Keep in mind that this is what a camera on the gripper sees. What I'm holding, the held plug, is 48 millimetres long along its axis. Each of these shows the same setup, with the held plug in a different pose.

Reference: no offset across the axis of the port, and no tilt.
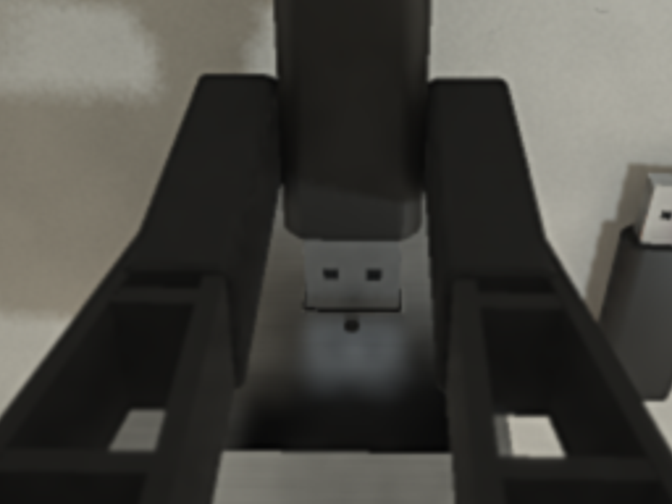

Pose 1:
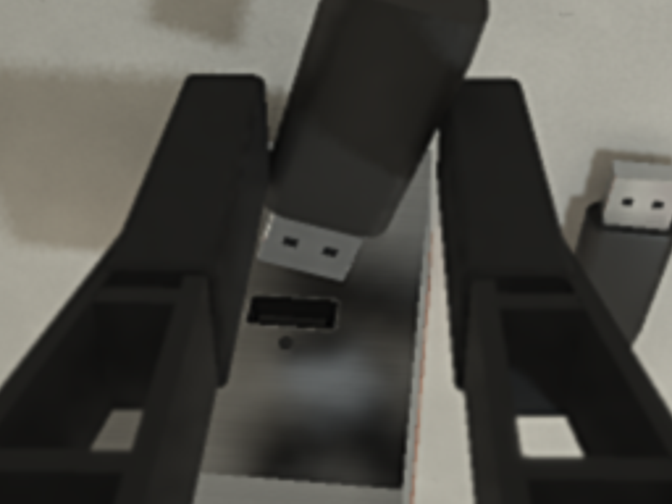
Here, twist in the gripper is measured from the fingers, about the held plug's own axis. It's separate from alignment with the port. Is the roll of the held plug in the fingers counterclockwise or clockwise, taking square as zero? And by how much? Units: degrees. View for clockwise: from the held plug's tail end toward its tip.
clockwise, 4°
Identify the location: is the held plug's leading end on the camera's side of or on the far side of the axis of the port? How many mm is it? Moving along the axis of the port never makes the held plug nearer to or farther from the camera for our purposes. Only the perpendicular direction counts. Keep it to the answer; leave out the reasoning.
far side, 0.4 mm
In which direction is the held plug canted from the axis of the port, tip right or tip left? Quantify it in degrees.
left, 17°
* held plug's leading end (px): [302, 257]
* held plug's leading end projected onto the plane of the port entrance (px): [308, 307]

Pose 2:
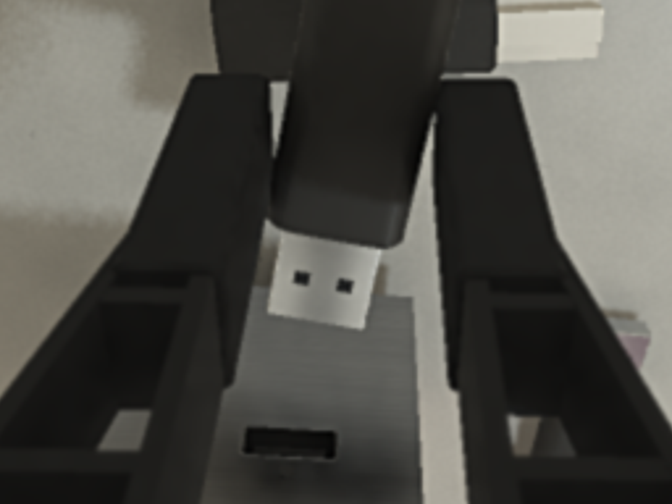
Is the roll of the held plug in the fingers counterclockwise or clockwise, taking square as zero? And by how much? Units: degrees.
counterclockwise, 1°
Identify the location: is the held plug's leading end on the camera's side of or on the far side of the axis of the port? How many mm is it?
camera's side, 0.8 mm
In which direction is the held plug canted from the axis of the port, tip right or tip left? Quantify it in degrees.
left, 8°
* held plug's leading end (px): [315, 313]
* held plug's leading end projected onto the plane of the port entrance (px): [307, 447]

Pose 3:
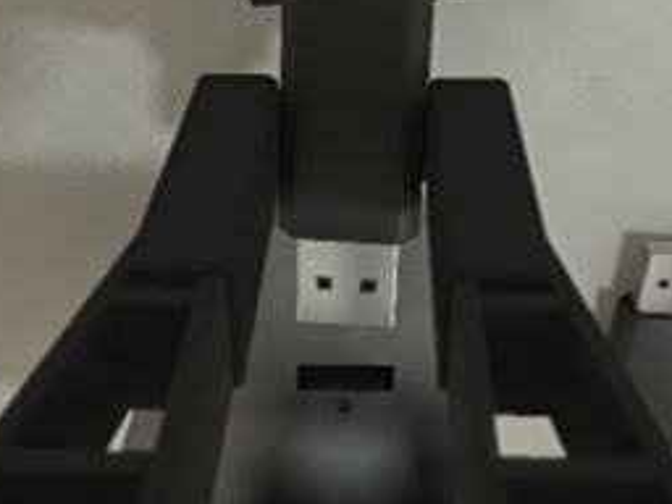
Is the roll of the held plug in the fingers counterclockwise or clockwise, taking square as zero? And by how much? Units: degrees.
clockwise, 3°
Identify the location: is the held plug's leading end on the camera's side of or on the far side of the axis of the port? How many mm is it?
far side, 1.5 mm
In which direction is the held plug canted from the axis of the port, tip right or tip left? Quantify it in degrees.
left, 2°
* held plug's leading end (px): [346, 316]
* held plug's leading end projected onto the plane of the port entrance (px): [346, 369]

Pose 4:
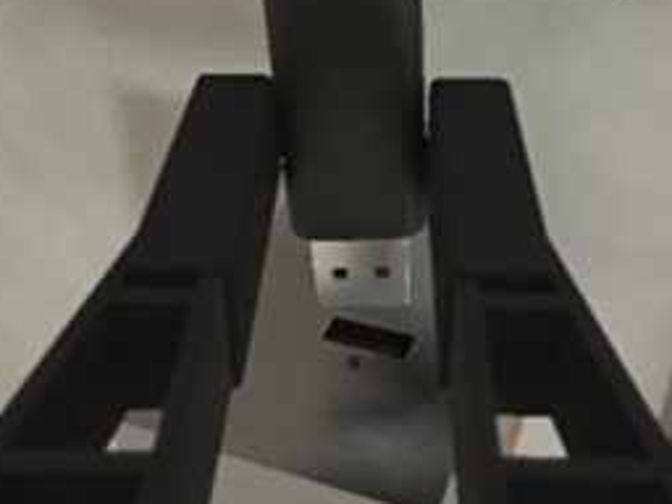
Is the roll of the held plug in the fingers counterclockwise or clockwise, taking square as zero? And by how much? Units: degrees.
0°
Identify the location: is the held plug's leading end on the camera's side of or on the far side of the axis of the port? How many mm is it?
camera's side, 4.6 mm
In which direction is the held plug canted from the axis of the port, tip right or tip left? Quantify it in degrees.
right, 2°
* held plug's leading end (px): [364, 295]
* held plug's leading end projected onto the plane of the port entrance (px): [365, 361]

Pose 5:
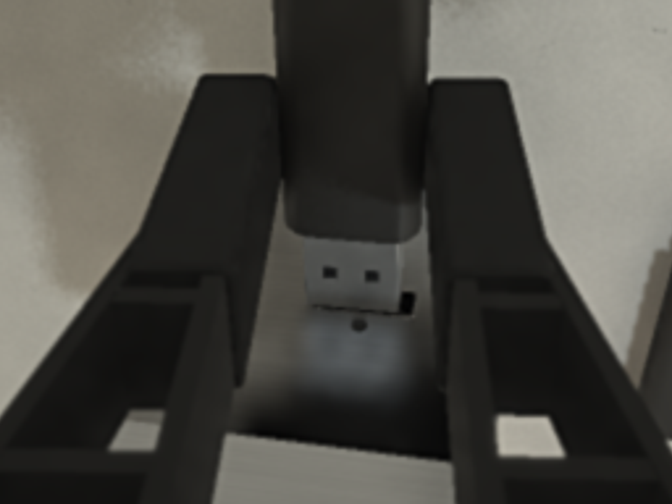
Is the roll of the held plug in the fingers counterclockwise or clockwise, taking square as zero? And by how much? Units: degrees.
clockwise, 7°
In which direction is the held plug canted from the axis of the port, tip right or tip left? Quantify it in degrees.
0°
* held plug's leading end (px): [353, 298]
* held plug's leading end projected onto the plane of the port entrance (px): [354, 299]

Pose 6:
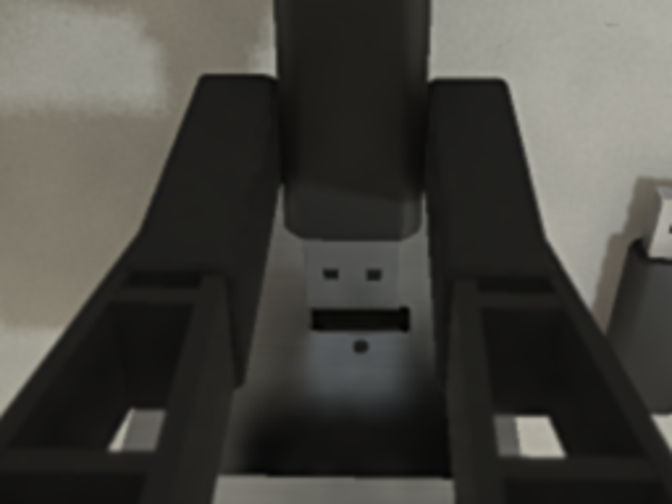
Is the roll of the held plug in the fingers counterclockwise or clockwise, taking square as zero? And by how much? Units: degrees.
0°
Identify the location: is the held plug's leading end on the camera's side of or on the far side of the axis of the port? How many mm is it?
far side, 2.1 mm
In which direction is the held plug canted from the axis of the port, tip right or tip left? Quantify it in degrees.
0°
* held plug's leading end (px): [353, 298]
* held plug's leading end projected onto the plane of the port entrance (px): [353, 307]

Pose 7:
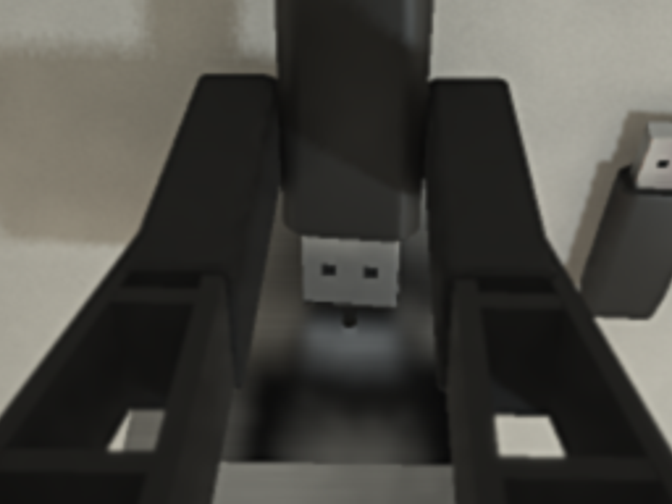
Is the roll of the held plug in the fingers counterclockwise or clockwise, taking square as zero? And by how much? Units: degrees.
clockwise, 4°
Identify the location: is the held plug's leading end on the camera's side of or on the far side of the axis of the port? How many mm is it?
camera's side, 2.3 mm
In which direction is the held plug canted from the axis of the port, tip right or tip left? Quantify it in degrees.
left, 1°
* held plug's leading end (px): [351, 293]
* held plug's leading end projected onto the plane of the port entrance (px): [351, 302]
